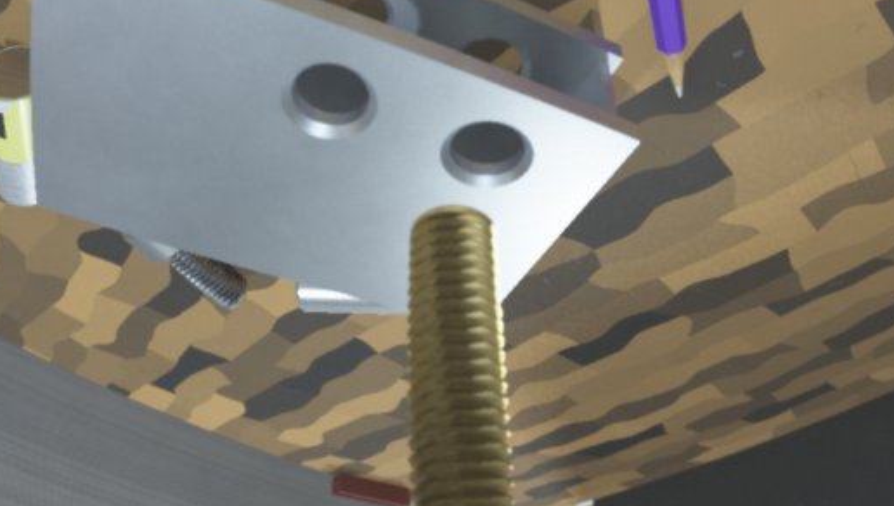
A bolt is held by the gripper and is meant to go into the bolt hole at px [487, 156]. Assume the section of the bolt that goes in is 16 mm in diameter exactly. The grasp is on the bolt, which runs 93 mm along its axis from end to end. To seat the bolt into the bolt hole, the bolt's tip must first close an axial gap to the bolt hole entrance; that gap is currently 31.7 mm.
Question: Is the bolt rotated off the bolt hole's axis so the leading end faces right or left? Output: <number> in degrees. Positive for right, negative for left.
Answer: -2.1

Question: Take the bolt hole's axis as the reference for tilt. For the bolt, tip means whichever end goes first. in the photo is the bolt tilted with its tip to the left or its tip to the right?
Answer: left

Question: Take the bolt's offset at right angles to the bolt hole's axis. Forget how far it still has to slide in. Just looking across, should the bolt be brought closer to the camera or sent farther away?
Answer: farther away

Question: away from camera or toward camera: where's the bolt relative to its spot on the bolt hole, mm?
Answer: toward camera, 12.5 mm

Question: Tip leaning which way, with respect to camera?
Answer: Toward the camera.

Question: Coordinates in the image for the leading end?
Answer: [453, 229]

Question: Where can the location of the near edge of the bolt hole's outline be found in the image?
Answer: [488, 127]

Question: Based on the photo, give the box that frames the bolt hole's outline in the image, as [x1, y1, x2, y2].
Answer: [448, 127, 525, 182]

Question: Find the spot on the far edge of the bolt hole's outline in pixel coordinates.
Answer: [485, 182]

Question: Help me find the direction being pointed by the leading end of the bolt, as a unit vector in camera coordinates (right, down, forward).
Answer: [-0.13, -0.82, 0.55]

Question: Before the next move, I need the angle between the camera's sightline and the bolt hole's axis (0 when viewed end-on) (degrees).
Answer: 44.5 deg

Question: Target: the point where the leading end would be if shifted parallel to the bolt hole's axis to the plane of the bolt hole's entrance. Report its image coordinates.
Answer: [459, 112]
